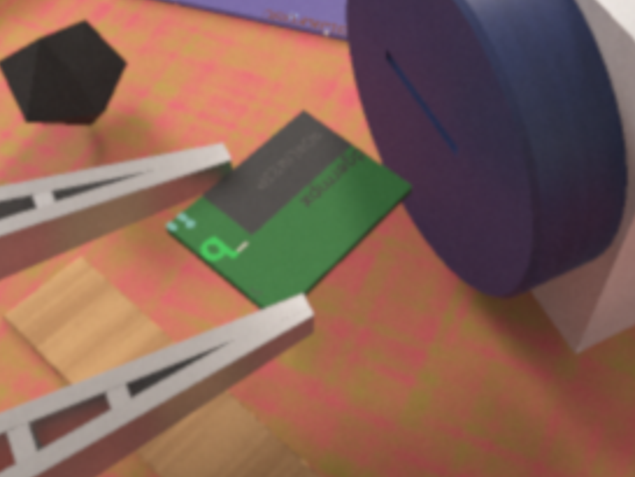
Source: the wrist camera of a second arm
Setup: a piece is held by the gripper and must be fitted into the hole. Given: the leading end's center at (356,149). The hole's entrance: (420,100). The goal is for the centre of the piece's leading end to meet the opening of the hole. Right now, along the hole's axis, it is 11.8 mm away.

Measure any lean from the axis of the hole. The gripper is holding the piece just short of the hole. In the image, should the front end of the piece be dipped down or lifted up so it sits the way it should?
down
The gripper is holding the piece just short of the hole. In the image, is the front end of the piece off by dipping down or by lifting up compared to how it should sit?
up
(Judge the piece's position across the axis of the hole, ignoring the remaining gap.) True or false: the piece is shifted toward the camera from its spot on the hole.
False
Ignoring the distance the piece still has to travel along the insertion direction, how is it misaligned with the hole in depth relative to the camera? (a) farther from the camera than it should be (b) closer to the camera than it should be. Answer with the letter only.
a
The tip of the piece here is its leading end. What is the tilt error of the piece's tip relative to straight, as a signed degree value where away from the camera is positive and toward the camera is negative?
+13.1°
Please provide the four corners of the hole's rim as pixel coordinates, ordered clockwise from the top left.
(386,48), (458,147), (456,156), (385,58)
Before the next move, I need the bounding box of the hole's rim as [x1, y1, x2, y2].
[385, 48, 458, 156]
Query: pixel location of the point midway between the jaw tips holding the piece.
(266,233)
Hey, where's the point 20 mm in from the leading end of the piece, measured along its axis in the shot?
(274,224)
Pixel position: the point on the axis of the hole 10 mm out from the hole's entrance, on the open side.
(366,121)
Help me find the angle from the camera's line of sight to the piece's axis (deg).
61.7
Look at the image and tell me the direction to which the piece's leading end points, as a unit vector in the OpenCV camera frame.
[0.65, -0.59, 0.48]
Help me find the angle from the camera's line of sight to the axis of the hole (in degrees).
68.4
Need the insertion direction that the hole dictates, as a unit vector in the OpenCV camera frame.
[0.89, -0.35, 0.30]
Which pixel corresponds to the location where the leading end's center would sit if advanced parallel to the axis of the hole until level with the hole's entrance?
(418,126)
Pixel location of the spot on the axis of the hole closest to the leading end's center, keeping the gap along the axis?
(356,124)
